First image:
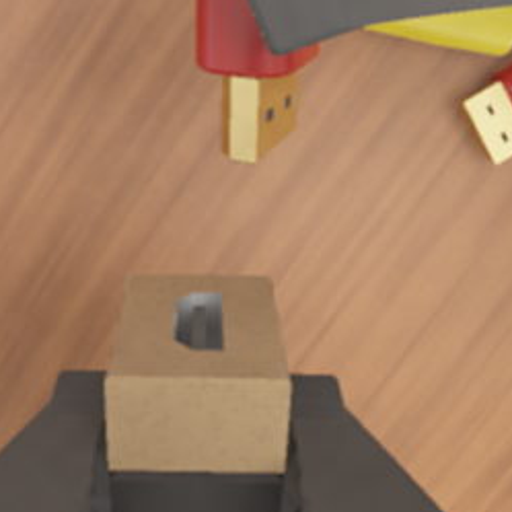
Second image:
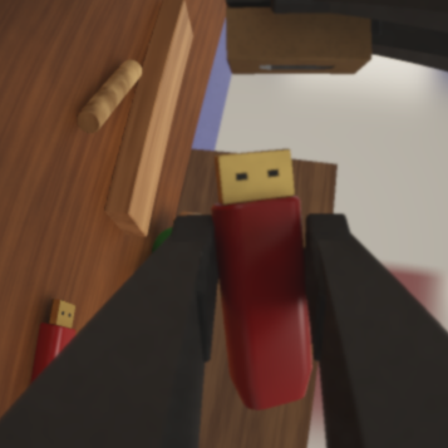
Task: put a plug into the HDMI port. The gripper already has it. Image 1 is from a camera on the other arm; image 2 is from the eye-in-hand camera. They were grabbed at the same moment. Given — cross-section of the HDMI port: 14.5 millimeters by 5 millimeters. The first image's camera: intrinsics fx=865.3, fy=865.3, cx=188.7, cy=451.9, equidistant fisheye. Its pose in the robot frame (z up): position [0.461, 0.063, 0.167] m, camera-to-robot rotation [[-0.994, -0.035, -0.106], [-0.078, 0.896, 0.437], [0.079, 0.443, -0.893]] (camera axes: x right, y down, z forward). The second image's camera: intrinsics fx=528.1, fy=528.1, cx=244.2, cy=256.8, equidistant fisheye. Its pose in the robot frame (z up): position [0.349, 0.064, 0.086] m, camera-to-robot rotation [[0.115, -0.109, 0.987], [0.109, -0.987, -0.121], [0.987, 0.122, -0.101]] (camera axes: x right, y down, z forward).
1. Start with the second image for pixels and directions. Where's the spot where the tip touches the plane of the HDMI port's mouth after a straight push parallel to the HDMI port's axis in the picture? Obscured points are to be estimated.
(249,62)
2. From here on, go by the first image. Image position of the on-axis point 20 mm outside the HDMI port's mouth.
(201,130)
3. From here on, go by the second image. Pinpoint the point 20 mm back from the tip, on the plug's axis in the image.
(260,258)
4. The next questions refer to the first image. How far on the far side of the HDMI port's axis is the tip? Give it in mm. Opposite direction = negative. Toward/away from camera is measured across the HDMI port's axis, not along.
9.3
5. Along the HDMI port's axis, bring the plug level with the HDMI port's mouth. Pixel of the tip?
(251,287)
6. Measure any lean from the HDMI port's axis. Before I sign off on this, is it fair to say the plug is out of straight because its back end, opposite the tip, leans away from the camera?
No
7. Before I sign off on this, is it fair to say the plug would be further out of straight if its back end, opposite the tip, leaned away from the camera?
No
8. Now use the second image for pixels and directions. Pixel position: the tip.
(250,151)
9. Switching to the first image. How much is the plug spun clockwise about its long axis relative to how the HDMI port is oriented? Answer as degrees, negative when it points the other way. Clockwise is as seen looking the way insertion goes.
22
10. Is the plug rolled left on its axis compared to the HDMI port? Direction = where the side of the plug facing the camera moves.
Yes
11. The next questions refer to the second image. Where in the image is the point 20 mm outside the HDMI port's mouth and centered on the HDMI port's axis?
(298,168)
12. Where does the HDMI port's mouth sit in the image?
(296,67)
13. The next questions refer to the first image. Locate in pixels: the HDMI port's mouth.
(198,319)
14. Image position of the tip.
(257,143)
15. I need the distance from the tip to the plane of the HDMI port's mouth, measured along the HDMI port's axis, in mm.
16.7
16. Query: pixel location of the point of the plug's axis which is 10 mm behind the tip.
(260,52)
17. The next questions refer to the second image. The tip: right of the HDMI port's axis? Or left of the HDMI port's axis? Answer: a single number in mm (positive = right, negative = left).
-9.0
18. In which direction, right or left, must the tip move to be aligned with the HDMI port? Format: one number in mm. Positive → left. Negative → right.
-9.0
